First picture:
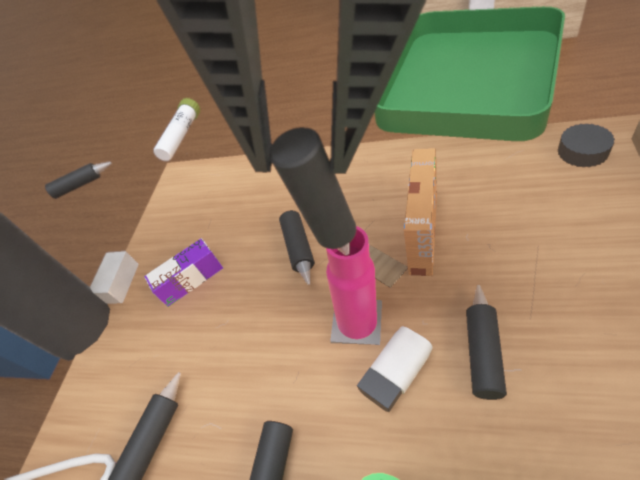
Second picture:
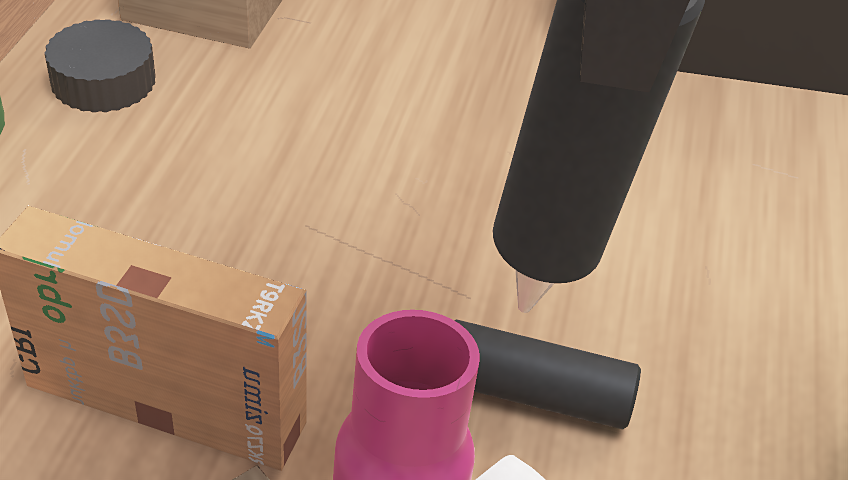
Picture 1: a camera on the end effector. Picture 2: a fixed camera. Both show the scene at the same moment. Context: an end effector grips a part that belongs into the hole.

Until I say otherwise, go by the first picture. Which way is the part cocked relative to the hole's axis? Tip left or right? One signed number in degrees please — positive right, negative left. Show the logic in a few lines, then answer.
Tip at [346, 252]
50 mm back along its center line: [313, 185]
If it were straight, that would be at [336, 176]
The difference has a component of 23.7 px left
At about 2.67 px/mm, that's 23.7 / 2.67 = 8.9 mm
Its rear end leans asin(8.9 / 50) = 10° that way, so its tip points right
=> 10
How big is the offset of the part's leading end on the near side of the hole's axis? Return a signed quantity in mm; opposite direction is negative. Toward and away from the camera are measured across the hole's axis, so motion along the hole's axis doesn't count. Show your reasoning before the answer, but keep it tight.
The first picture: tip at [346, 252], hole at [346, 241]
The second picture: tip at [524, 307], hole at [418, 351]
Let g be the gap along the axis, d the offset away from the first picture's camera, and s the offset to the right in the first picture
s ≈ -0.8 mm
In the first picture it looks -5.4 mm out along the axis: 0.6 g + 0.8 d = -5.4
In the second picture it looks 17.5 mm across the axis (right is positive): -1.0 d - 0.04 s = 17.5
Solving: g = 14.3 mm, d = -17.5 mm
=> 17.5
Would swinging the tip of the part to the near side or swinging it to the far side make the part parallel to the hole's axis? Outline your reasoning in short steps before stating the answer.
Tip at [346, 252]
50 mm back along its center line: [313, 185]
If it were straight, that would be at [336, 176]
The difference has a component of 4.8 px to the near side
At about 1.89 px/mm, that's 4.8 / 1.89 = 2.5 mm
Its rear end leans asin(2.5 / 50) = 3° that way, so its tip points to the far side
=> Near side
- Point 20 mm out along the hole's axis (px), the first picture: [343, 216]
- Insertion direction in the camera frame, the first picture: [0.13, 0.60, 0.79]
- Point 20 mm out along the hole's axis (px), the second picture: [429, 269]
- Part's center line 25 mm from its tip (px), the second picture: [556, 214]
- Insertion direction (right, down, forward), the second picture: [-0.10, 0.77, 0.63]
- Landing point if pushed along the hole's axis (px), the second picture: [512, 364]
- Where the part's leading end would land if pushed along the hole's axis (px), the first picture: [348, 269]
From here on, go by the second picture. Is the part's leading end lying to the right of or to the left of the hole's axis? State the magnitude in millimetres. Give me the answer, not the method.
17.5 mm right
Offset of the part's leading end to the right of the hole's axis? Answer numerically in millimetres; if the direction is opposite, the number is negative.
17.5
